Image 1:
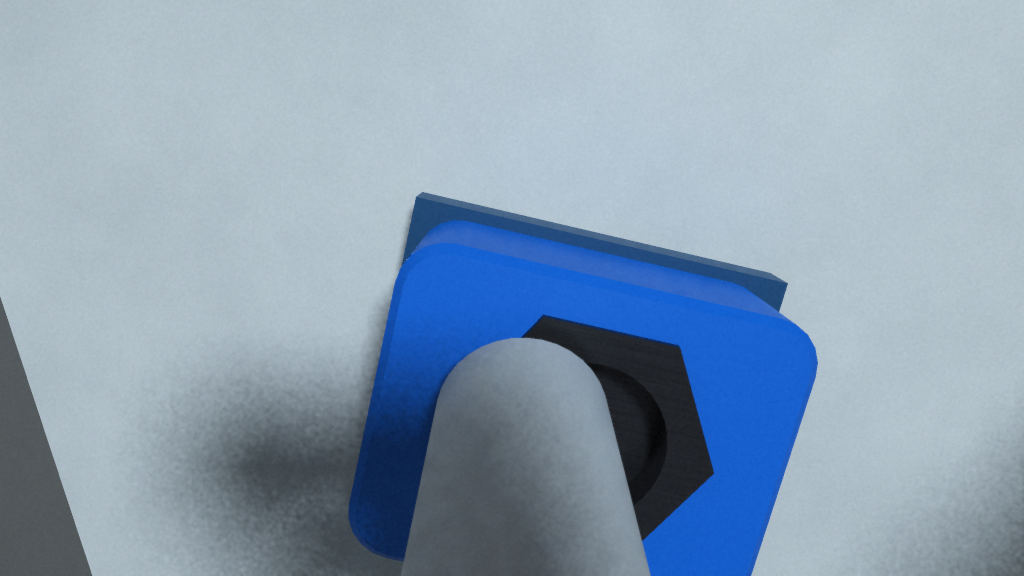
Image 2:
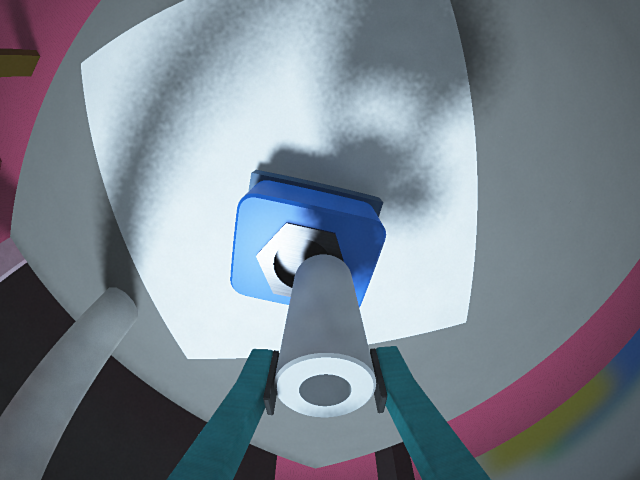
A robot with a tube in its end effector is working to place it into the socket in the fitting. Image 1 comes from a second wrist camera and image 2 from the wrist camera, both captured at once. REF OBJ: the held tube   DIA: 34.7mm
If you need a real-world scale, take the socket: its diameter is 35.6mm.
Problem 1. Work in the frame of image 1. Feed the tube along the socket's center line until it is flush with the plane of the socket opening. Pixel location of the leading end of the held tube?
[521, 409]
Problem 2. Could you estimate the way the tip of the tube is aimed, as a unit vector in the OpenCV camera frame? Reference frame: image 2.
[0.00, -0.31, 0.95]
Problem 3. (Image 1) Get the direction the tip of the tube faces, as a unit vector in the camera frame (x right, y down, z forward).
[0.00, -0.31, 0.95]
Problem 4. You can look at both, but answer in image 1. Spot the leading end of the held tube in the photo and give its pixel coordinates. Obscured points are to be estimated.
[521, 418]
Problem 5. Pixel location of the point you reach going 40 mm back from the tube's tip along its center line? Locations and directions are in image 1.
[524, 538]
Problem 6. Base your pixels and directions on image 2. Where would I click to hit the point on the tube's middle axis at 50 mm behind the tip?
[324, 331]
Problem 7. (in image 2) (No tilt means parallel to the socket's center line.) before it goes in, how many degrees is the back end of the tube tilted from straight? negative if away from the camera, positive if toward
+6.0°
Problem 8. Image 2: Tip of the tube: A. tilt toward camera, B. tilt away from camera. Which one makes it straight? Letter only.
A
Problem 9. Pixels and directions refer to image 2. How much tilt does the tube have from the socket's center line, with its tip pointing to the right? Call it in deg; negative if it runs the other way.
0.3
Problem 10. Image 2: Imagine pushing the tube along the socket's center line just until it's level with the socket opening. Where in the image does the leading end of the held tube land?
[323, 276]
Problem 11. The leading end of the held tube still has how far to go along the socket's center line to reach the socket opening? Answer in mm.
5.1 mm
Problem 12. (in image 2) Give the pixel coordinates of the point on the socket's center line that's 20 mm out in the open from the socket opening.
[299, 284]
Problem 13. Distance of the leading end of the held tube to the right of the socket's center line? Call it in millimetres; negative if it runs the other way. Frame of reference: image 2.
13.2
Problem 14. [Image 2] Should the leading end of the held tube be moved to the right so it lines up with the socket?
no
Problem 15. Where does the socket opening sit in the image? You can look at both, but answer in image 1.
[582, 444]
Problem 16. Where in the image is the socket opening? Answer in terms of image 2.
[302, 265]
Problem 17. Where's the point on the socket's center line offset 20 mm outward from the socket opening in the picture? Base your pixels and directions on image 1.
[591, 487]
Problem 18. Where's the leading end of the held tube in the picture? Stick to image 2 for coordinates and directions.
[323, 281]
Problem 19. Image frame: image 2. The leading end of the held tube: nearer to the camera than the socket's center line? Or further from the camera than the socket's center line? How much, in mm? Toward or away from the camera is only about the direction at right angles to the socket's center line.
further, 7.0 mm
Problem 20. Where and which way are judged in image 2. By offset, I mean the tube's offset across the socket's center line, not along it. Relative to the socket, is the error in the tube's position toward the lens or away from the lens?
Away from the lens
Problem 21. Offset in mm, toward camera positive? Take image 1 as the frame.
9.4 mm
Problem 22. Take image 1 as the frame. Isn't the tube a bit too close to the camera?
Yes
